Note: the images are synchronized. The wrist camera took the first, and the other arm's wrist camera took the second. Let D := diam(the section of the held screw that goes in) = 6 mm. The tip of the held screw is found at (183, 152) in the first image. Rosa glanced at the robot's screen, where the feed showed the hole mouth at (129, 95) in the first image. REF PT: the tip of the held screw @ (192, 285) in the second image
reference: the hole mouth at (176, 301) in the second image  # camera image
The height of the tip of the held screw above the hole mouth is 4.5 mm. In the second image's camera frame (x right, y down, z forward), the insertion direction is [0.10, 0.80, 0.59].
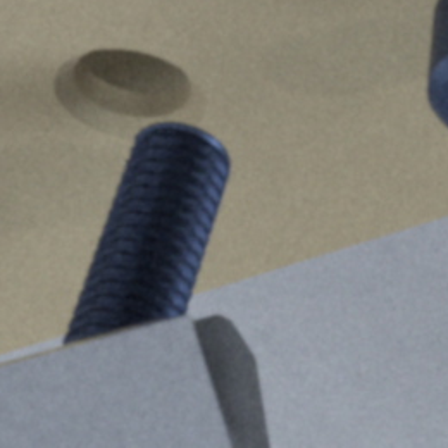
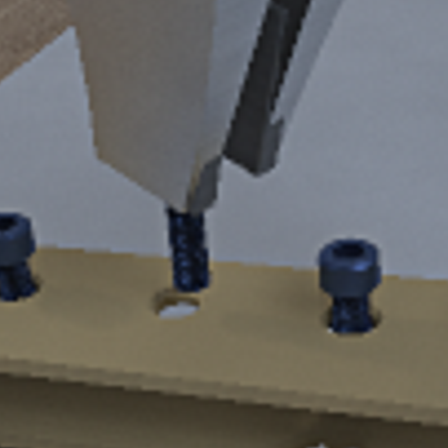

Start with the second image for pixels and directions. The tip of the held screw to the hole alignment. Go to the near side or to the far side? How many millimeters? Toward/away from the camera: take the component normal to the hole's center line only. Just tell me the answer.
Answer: 3.2 mm to the far side
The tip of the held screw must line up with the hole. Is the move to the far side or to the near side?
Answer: Far side
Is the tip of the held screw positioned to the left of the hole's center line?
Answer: No
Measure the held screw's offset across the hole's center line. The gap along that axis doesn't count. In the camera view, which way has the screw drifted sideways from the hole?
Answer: To the right
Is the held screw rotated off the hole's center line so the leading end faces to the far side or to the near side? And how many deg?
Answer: 7 degrees to the near side
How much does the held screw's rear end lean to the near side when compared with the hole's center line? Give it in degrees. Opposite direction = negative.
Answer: -7
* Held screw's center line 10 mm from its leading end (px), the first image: (138, 288)
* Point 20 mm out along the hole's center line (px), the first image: (68, 386)
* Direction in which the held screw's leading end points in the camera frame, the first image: [0.35, -0.72, 0.60]
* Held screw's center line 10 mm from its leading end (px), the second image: (186, 226)
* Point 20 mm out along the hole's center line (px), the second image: (161, 190)
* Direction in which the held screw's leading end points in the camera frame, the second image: [0.08, 0.87, 0.48]
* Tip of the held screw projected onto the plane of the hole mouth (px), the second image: (195, 309)
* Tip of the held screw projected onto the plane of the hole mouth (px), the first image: (194, 91)
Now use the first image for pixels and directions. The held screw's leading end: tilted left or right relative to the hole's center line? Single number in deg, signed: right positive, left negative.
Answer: +6
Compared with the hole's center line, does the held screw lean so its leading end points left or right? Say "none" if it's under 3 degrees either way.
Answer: Right
